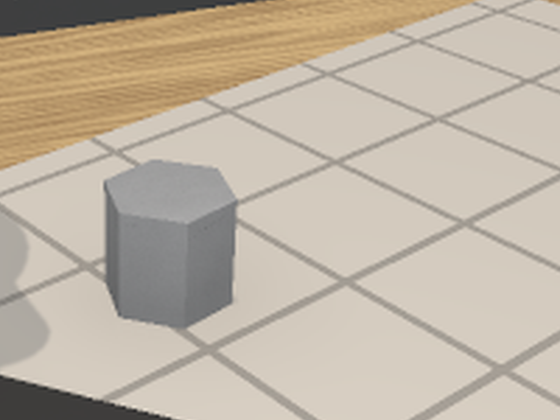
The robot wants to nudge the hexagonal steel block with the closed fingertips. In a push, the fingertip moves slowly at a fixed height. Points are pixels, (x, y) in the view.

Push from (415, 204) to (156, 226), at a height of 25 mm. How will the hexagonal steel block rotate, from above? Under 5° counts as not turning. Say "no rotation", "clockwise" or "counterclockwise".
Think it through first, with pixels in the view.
In the view, it goes mostly left.
The center of mass is at (168, 242). Projected to the push's height, it's at (169, 211).
The push's line passes below the center of mass.
Pushing left, below the center of mass, turns it clockwise.
Answer: clockwise
